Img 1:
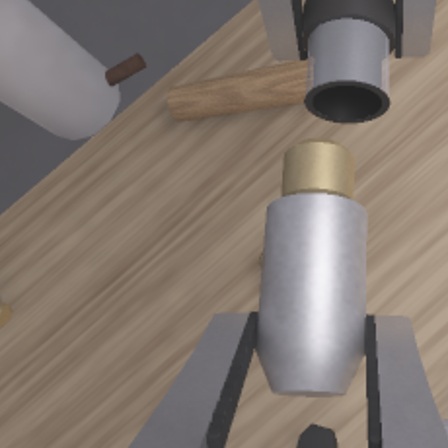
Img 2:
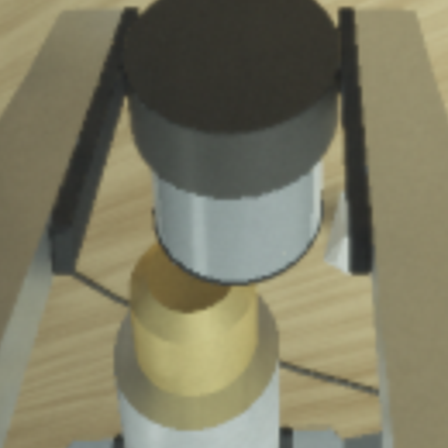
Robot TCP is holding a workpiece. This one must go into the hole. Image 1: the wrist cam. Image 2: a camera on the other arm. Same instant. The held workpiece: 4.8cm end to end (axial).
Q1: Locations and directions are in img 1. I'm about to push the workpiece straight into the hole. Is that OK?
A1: Not yet. Swing the workpiece's back end 2 degrees further from the camera, pivoting on its tip. Move the workpiece 5 mm to the right. Then push it straight in.
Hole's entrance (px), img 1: [347, 103]
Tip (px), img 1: [319, 149]
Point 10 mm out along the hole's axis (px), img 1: [346, 146]
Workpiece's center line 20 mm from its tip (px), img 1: [315, 241]
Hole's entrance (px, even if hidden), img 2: [238, 206]
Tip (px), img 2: [191, 271]
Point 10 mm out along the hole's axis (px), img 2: [240, 263]
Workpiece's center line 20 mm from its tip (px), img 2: [198, 376]
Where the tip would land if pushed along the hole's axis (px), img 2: [187, 210]
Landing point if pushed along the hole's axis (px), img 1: [321, 102]
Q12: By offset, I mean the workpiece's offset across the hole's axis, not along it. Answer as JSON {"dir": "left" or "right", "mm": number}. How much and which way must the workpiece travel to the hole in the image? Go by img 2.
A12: {"dir": "right", "mm": 5}
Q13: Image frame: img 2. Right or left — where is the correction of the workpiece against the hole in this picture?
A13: Right
